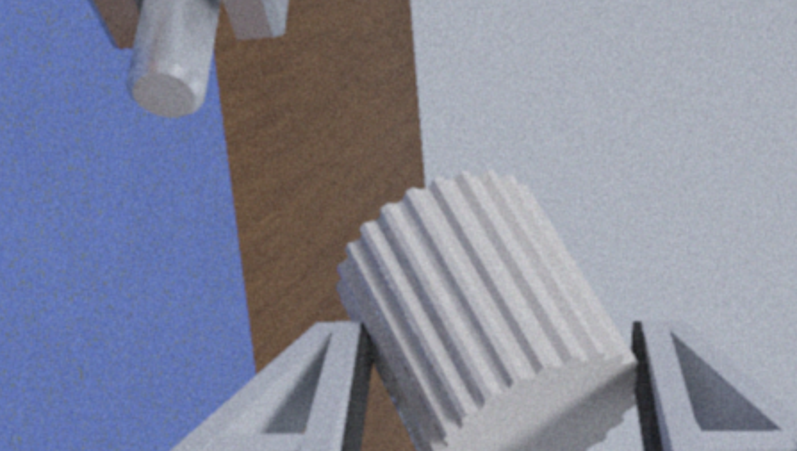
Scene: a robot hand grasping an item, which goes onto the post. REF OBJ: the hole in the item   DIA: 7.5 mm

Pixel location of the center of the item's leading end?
[438, 249]
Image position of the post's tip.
[164, 95]
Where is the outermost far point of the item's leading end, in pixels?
[424, 312]
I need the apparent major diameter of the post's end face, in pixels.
64 px
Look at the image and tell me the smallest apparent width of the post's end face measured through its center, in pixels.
42 px
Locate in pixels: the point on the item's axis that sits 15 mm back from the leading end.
[516, 388]
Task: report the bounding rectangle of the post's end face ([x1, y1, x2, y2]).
[133, 73, 195, 117]
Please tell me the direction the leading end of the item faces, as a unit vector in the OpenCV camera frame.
[-0.44, -0.77, 0.46]
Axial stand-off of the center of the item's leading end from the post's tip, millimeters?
20.1 mm
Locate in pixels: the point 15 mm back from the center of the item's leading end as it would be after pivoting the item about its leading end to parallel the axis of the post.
[433, 401]
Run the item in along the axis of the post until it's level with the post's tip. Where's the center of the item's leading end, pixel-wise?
[443, 79]
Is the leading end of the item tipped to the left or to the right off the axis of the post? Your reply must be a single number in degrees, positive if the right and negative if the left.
-25.2
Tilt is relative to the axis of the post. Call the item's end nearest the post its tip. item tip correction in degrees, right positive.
25.2
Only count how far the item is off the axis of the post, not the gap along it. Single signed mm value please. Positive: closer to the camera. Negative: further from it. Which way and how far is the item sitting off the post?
7.3
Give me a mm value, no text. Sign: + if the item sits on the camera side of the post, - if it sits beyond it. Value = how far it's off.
7.3
